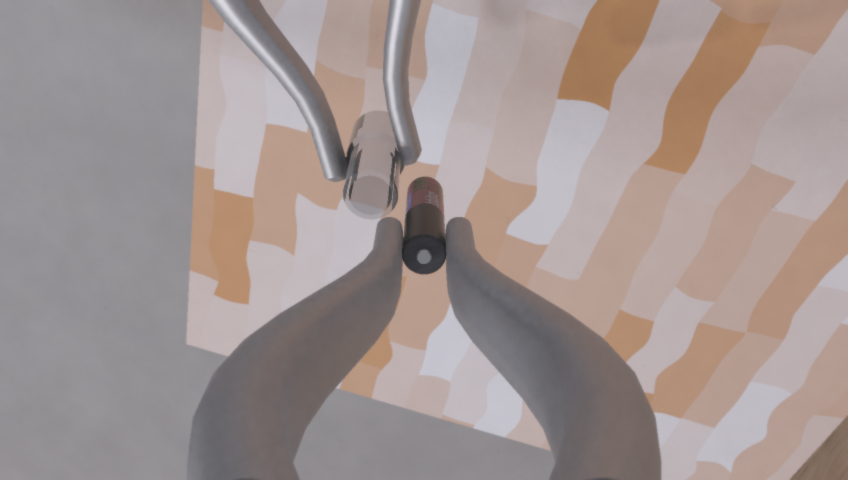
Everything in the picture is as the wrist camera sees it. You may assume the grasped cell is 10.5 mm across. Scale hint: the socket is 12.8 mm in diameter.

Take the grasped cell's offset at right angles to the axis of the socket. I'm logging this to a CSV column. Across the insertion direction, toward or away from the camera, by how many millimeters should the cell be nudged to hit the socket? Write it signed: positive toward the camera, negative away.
-2.4

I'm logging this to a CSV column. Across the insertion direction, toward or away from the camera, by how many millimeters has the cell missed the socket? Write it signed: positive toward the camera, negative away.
2.4

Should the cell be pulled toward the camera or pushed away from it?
pushed

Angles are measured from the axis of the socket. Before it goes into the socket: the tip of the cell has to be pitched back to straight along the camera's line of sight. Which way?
Toward the lens

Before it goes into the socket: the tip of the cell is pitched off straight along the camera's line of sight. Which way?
Away from the lens

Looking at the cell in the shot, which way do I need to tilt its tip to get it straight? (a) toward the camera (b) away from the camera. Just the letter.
a

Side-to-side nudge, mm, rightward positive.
-15.9 mm

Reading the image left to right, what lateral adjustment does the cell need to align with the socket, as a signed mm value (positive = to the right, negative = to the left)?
-15.9 mm
